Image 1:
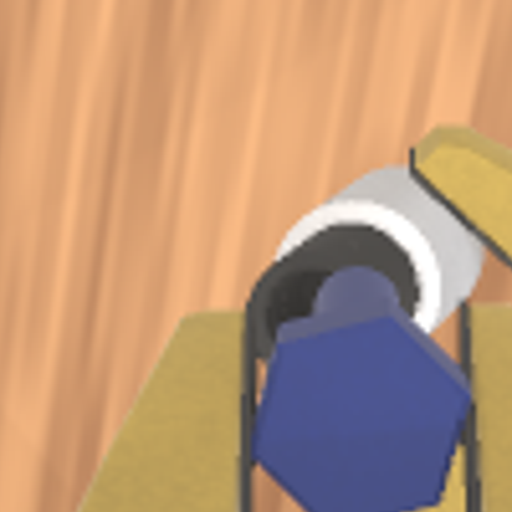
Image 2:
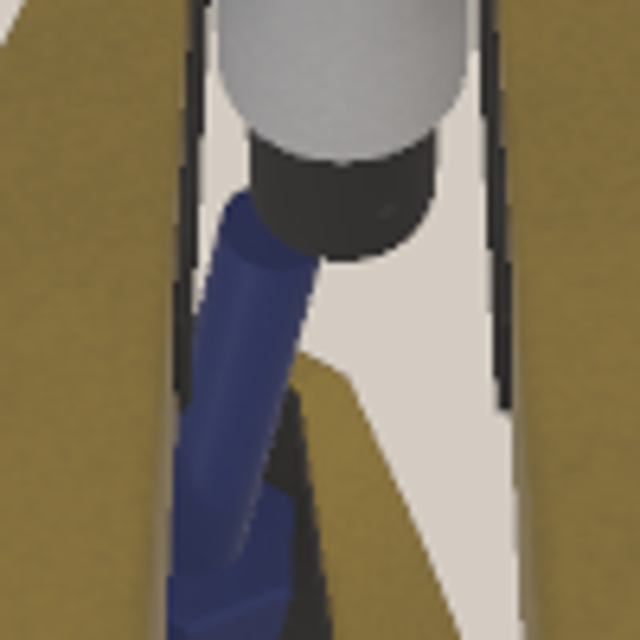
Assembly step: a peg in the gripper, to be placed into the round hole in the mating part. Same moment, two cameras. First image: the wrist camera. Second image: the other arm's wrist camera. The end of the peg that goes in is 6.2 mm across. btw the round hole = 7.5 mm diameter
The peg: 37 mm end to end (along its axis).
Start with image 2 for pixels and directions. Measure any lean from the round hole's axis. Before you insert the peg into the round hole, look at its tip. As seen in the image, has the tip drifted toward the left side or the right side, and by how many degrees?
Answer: The right side, 10 degrees

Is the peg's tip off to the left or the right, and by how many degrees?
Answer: The right, 10°

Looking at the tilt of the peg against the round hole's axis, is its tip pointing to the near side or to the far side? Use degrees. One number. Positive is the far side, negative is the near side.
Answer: 9

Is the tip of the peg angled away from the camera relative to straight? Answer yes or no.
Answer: yes

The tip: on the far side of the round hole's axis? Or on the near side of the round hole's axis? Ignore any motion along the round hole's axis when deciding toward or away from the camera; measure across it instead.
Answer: Near side
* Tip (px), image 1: (357, 308)
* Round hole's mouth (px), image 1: (314, 321)
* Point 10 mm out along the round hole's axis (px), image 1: (280, 350)
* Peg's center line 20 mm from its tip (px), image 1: (358, 366)
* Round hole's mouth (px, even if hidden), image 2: (342, 183)
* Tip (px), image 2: (274, 226)
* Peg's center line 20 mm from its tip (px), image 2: (220, 433)
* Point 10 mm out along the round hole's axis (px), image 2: (342, 270)
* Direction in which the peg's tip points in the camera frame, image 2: [0.17, -0.74, -0.65]
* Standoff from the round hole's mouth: 2 mm
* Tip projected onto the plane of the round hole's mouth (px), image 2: (273, 205)
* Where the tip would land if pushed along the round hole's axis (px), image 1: (364, 302)

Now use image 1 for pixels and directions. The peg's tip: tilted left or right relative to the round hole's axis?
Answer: Left
